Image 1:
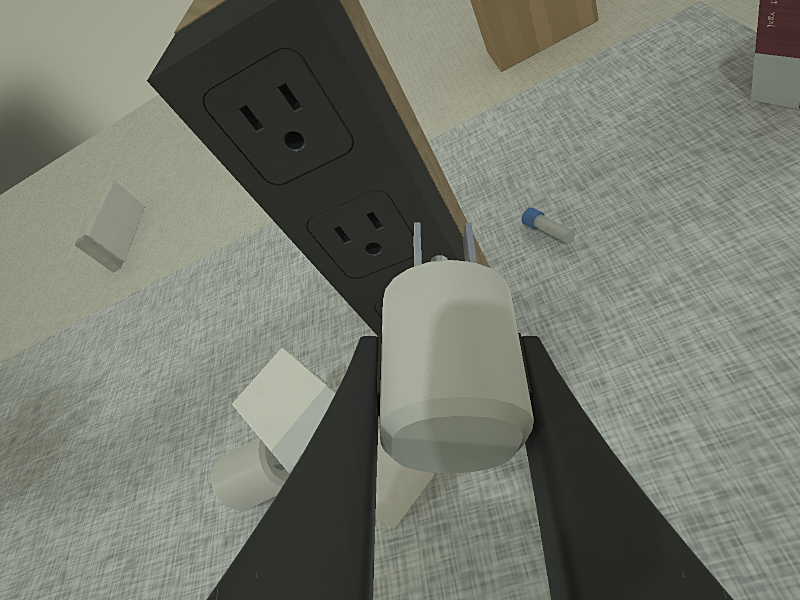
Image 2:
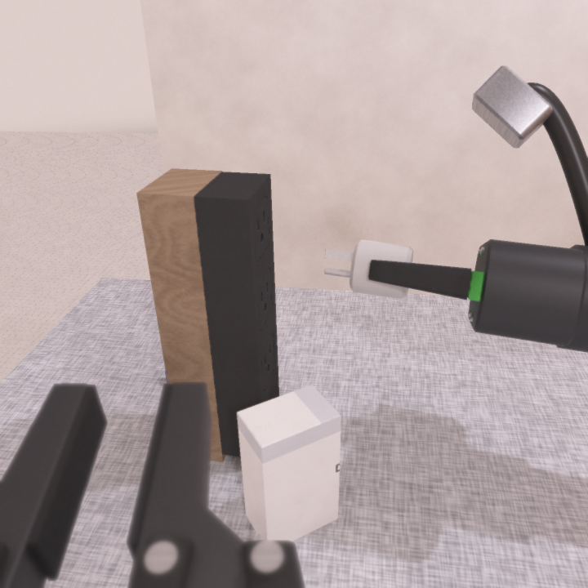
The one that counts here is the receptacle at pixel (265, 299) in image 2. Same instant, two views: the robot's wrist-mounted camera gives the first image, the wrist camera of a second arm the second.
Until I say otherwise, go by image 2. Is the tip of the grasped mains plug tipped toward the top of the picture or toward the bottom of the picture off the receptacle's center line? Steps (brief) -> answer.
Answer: Tip at (326, 261)
20 mm back along its center line: (355, 265)
If it were straight, that would be at (356, 264)
The difference has a component of 1.8 px toward the bottom of the picture
At about 1.55 px/mm, that's 1.8 / 1.55 = 1.2 mm
Its back end leans asin(1.2 / 20) = 3° that way, so its tip points toward the top of the picture
Answer: Up

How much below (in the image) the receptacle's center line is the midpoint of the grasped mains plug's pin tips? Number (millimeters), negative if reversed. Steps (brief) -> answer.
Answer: Tip at (326, 261), receptacle at (265, 299)
Gap along the axis ≈ 33.8 mm
Pushed straight in, it lands at (276, 257)
Its miss has a component of 42.0 px toward the top of the picture
Scale that way ≈ 1.53 px/mm
Offset = 42.0 / 1.53 = 27.5 mm
Answer: -27.5

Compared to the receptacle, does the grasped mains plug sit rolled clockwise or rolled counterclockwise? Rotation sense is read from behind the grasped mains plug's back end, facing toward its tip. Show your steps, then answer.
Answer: Across its tip, its midline runs from (324, 274) to (327, 249)
Matched to the receptacle, that would run from (325, 272) to (326, 250)
So it's rolled about 26° clockwise
Answer: Clockwise

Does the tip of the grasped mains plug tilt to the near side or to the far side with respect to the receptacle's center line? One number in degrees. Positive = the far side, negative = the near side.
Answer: 4

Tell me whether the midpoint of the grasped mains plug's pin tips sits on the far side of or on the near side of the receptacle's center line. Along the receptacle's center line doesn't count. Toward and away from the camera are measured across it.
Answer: Far side

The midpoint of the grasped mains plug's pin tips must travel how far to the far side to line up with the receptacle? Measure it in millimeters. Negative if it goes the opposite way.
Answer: -19.2

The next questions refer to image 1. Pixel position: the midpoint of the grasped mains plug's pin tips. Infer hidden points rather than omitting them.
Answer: (440, 244)

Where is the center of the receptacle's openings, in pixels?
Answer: (365, 238)

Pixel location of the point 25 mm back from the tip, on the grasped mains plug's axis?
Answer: (446, 322)

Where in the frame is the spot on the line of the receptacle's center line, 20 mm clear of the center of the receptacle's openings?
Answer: (366, 280)

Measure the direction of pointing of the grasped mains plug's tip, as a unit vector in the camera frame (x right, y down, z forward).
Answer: [0.00, -0.79, 0.61]

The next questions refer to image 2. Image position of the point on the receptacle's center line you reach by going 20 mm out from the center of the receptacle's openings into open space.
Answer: (296, 301)

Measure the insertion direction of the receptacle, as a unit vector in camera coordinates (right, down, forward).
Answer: [-0.98, -0.09, 0.20]

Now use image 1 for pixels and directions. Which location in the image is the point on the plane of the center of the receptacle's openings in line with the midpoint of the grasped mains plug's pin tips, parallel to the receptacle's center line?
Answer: (426, 170)

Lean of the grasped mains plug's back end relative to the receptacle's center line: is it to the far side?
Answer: Yes

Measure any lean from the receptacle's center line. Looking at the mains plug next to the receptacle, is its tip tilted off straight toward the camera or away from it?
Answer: Its tip is tilted off toward the camera.

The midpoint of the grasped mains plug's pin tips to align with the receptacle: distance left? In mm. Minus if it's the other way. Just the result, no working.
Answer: 22.1
